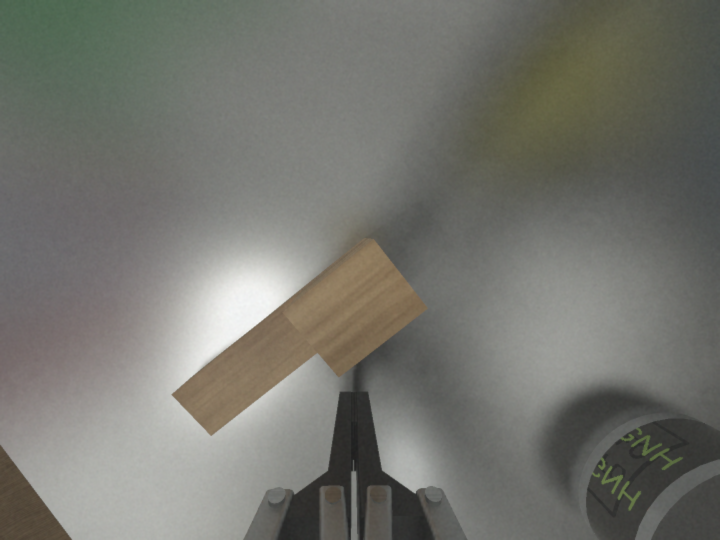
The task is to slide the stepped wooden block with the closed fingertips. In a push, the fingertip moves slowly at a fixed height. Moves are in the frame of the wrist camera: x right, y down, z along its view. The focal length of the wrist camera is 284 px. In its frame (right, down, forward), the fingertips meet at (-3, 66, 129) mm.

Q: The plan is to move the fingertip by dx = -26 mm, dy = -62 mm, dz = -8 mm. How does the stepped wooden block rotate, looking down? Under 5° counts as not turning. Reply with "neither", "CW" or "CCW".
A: CW

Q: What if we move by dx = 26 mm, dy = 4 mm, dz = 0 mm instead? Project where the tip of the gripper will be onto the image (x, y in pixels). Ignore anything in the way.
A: (410, 421)
